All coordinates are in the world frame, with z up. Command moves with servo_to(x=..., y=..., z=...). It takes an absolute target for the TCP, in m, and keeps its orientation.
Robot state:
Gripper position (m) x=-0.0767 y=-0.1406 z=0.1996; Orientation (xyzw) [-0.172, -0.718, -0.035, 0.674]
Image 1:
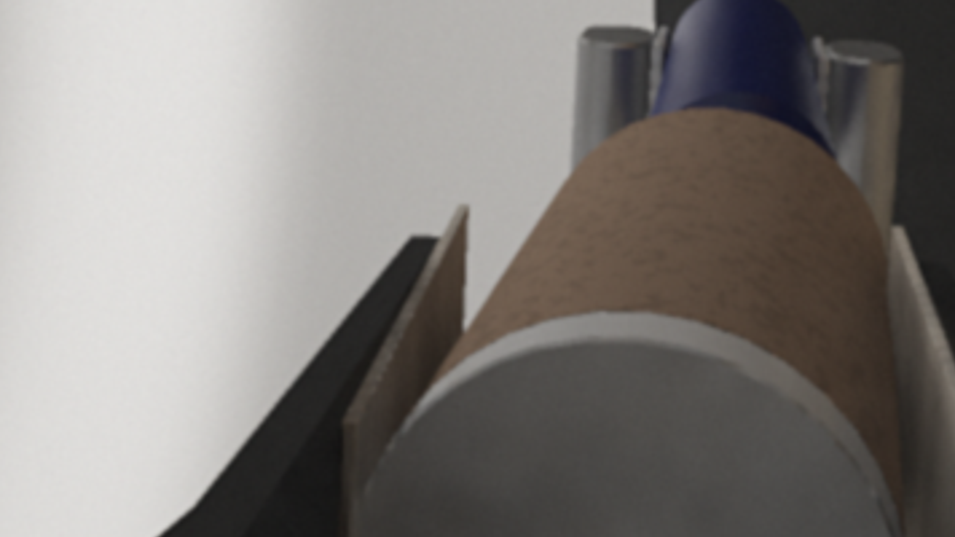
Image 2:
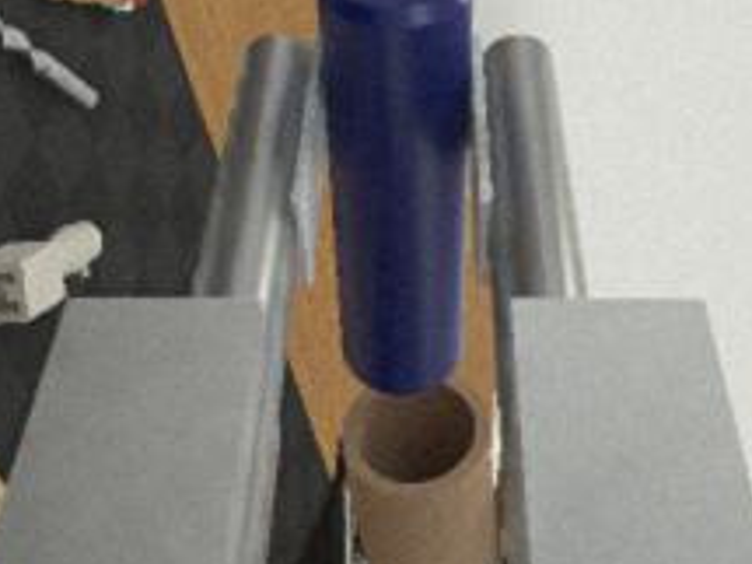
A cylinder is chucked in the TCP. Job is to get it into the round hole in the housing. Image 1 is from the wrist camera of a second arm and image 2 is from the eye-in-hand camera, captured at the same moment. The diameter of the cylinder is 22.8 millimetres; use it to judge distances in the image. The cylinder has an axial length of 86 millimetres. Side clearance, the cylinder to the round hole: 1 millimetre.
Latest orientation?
[-0.172, -0.718, -0.035, 0.674]

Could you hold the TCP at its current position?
servo_to(x=-0.0767, y=-0.1406, z=0.1996)
